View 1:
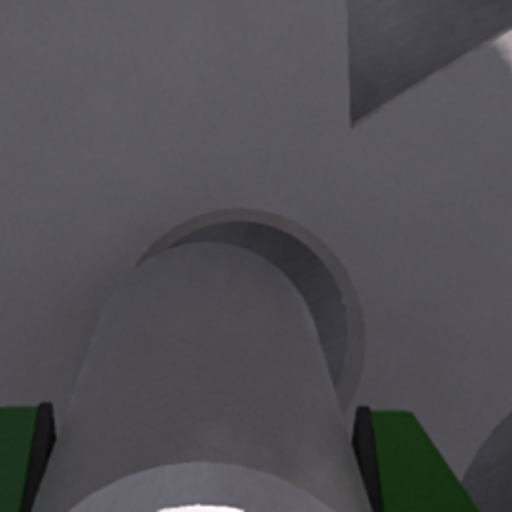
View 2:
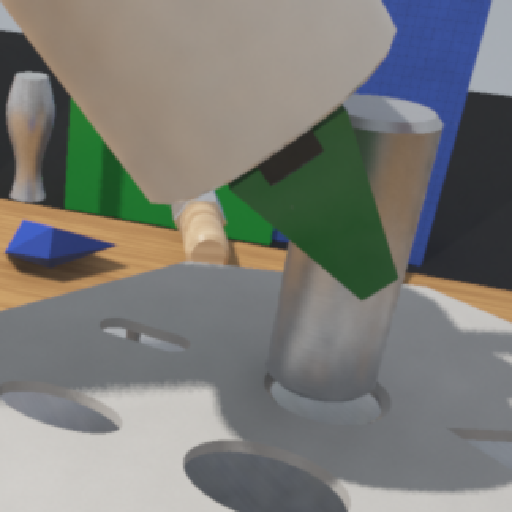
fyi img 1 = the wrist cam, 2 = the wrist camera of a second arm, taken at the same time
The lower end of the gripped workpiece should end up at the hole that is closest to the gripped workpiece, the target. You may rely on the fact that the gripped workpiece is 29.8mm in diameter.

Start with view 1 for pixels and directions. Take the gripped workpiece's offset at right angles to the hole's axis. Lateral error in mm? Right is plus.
-4.4 mm

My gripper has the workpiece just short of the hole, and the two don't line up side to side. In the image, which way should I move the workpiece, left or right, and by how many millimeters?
Right, 4.4 mm

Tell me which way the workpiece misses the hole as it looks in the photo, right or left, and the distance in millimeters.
Left, 4.4 millimeters

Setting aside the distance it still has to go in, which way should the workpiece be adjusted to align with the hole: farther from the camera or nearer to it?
Nearer

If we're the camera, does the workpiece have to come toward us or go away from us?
toward us
